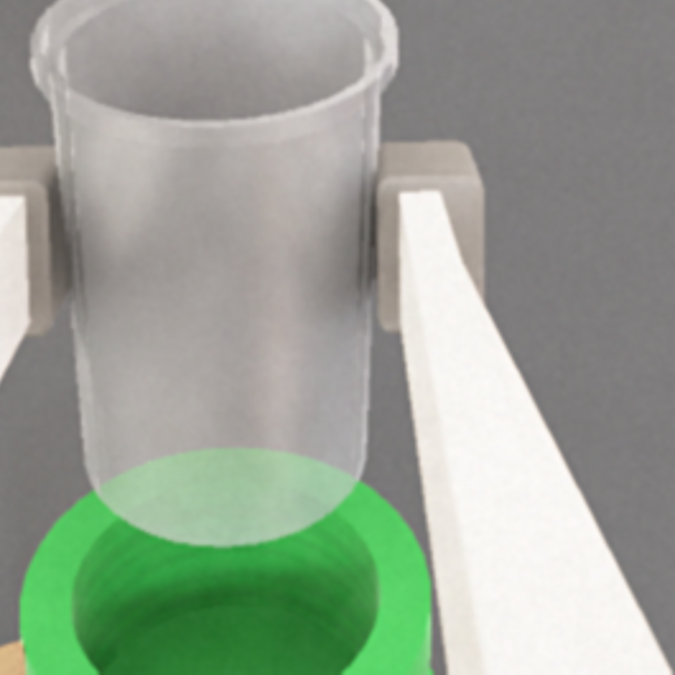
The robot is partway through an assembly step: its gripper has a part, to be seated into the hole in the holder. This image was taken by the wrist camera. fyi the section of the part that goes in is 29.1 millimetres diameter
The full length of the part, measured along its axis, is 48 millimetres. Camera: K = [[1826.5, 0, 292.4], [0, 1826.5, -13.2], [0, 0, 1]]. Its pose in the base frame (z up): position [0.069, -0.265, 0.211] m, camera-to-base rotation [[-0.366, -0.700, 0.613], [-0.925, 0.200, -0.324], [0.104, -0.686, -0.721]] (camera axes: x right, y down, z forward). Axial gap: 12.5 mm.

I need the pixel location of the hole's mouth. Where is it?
x=225, y=591
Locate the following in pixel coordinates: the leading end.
x=225, y=445
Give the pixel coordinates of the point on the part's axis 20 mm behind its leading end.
x=221, y=286
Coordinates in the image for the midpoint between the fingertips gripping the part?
x=223, y=215
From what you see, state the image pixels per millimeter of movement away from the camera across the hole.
7.4
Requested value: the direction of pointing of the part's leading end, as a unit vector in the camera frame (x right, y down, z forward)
[0.00, 0.90, 0.44]
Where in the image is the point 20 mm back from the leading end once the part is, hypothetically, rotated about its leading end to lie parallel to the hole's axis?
x=218, y=292
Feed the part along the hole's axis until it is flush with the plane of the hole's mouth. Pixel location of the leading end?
x=230, y=534
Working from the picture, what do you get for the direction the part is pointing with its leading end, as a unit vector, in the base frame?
[-0.36, 0.03, -0.93]
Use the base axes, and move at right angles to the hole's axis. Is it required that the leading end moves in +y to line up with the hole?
yes
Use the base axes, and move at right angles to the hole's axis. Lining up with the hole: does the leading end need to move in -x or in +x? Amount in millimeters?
6.8 mm -x
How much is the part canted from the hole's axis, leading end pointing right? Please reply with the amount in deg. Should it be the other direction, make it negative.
-1
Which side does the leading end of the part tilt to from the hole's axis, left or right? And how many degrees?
1° left
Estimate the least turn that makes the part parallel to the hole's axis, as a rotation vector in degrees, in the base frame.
[-2, -2, 1]
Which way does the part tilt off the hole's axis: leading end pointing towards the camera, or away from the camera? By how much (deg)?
2° towards
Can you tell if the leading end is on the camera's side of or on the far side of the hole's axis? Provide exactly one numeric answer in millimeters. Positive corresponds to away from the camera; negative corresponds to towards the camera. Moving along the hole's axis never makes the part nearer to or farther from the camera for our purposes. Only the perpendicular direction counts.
+7.9
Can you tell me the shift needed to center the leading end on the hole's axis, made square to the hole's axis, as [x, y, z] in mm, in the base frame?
[-6.8, 3.2, 2.4]
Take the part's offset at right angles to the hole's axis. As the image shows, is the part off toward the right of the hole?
Yes
